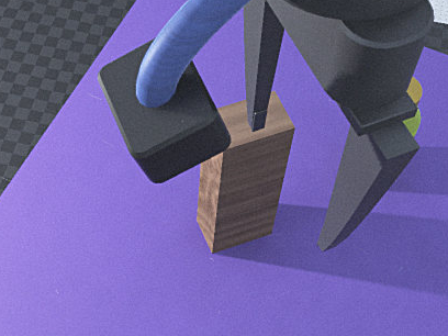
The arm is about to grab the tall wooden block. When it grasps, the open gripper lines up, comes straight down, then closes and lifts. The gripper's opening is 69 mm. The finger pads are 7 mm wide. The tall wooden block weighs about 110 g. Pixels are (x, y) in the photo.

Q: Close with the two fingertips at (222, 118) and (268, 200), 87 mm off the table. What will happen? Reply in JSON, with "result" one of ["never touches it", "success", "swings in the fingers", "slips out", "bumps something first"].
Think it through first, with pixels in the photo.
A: Way in: clear.
The fingers overlap it by 42 mm from their tips.
Width at the pads: 29 mm
Once gripped, the pads press on it head-on.
Weight: about 110 g
Center of mass: (240, 178), 1 mm horizontally from the middle of where it's gripped
The pads can hold that.
Answer: {"result": "success"}
